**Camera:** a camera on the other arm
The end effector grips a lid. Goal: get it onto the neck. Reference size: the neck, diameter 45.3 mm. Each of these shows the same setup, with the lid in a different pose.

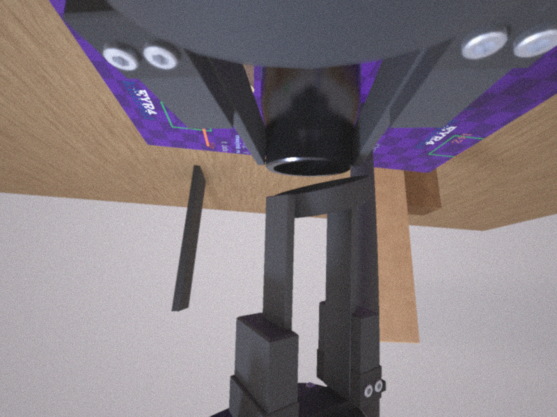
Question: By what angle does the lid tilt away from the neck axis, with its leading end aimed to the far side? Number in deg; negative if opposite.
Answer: -11.9
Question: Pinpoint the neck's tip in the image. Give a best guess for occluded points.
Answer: (308, 169)

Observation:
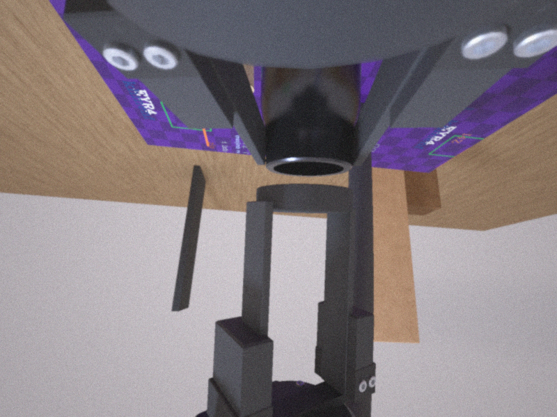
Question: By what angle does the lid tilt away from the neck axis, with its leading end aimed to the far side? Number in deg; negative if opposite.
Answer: 0.0
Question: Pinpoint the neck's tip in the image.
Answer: (308, 169)

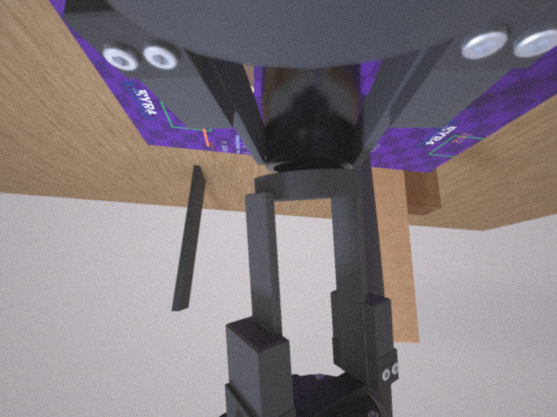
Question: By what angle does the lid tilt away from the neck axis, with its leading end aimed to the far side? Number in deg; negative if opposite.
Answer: -3.7
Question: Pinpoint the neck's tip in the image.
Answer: (308, 169)

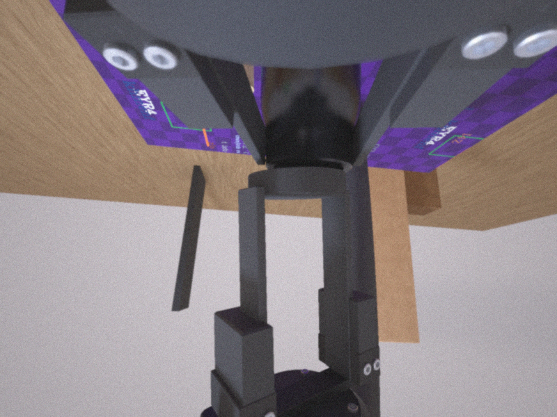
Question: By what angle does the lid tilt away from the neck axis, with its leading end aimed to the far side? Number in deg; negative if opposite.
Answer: -1.7
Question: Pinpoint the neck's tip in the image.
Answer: (308, 169)
